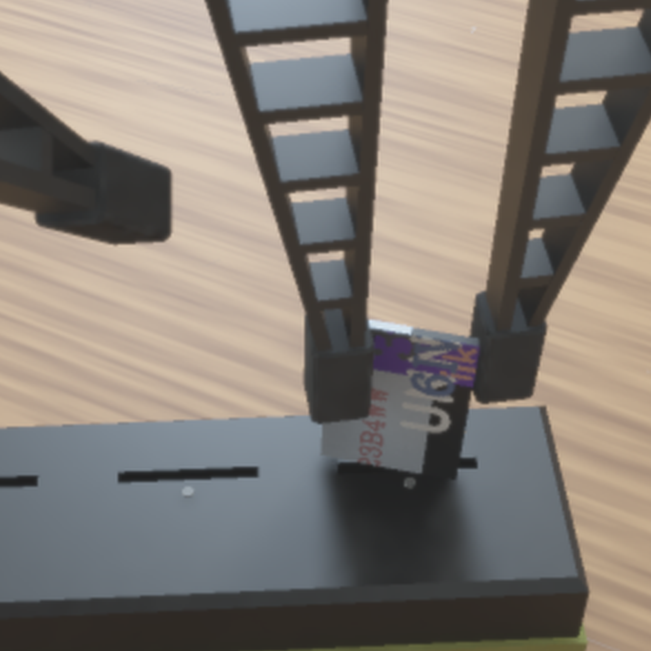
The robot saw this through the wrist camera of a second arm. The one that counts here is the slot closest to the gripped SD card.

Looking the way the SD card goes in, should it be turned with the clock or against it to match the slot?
Against it
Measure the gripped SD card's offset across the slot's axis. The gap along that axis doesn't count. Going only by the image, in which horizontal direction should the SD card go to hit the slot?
Rightward
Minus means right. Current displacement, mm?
3.2 mm
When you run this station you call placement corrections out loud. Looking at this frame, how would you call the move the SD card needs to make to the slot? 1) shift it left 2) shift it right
2
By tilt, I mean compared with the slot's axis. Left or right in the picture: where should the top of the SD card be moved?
Left
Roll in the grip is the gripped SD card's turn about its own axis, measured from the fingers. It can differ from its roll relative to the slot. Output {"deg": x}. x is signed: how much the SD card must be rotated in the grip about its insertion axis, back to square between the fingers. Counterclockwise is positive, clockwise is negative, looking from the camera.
{"deg": 21}
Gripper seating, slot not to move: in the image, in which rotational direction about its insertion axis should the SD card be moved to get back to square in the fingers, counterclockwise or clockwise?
Counterclockwise
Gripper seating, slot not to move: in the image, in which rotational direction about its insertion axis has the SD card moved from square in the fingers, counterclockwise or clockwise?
Clockwise
